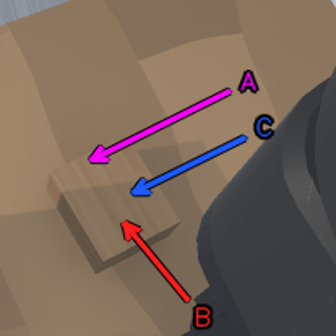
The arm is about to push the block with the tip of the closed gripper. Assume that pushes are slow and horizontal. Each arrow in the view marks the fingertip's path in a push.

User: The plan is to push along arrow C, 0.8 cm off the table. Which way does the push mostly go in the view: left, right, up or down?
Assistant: left

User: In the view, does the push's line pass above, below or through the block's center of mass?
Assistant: Through it

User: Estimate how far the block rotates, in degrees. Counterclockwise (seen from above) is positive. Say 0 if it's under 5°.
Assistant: 0
